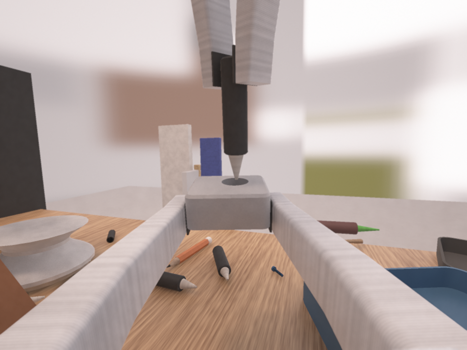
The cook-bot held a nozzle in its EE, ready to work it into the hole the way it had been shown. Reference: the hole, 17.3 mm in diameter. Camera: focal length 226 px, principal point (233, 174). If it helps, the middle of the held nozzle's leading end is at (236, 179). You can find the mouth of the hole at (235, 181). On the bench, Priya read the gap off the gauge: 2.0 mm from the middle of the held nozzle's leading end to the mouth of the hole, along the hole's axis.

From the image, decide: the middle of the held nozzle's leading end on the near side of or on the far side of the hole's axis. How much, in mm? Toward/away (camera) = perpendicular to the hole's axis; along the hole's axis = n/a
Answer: Can't tell exactly from this view: probably between 5 mm to the near side and 5 mm to the far side. A closer look or another angle would help.
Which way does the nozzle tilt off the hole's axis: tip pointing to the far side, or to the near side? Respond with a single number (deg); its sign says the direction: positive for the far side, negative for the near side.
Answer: 1
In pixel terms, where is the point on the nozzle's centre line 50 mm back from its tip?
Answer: (234, 95)
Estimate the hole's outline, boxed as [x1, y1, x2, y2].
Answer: [221, 177, 248, 185]
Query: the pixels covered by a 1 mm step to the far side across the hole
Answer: 0.4
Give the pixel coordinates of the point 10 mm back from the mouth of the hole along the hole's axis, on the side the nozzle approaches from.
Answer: (234, 166)
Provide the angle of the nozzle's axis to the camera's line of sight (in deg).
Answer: 73°
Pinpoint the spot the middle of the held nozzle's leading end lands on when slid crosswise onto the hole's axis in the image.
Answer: (234, 178)
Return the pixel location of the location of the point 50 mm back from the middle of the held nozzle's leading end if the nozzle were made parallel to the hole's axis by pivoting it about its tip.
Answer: (234, 95)
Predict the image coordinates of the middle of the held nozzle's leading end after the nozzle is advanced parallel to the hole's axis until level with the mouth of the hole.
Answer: (236, 182)
